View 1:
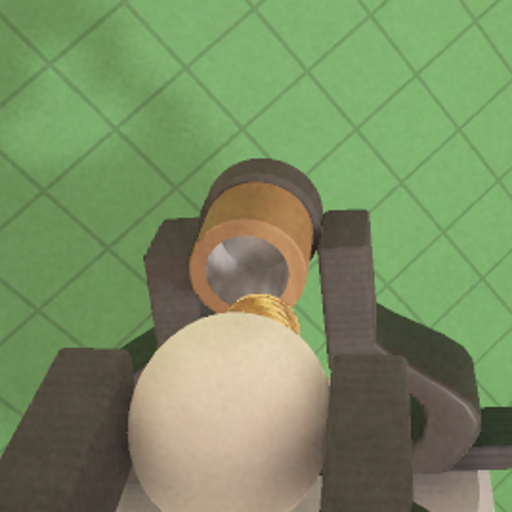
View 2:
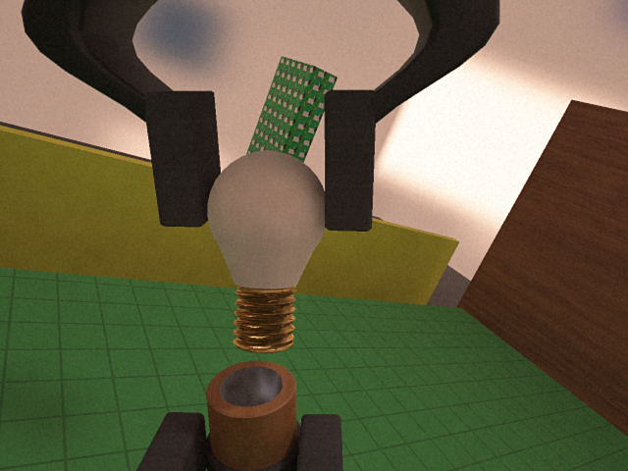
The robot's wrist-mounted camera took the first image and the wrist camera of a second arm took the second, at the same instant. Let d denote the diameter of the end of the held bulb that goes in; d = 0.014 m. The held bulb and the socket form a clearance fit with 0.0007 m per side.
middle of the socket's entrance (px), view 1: x=247, y=273
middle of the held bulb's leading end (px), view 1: x=260, y=331
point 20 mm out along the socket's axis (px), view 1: x=228, y=342
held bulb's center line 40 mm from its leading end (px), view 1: x=219, y=457
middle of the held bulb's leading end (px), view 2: x=263, y=344
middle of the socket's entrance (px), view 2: x=251, y=385
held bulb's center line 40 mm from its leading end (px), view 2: x=270, y=167
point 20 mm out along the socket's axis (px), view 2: x=247, y=311
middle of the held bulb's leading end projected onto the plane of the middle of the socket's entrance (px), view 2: x=266, y=393
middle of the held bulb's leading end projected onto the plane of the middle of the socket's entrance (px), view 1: x=270, y=286
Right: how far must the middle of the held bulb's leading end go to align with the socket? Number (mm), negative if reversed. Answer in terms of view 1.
-4.7
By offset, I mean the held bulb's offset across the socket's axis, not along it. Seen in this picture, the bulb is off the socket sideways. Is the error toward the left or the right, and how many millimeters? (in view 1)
Toward the right, 4.7 mm
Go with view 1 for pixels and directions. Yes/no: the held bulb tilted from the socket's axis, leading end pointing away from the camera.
yes
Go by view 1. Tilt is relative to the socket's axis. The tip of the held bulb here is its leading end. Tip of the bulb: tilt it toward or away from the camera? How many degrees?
Toward, 15°
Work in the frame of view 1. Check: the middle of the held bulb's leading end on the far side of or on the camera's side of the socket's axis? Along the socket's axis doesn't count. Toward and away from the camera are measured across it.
far side
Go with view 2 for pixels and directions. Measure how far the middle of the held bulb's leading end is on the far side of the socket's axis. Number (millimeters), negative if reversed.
-3.8
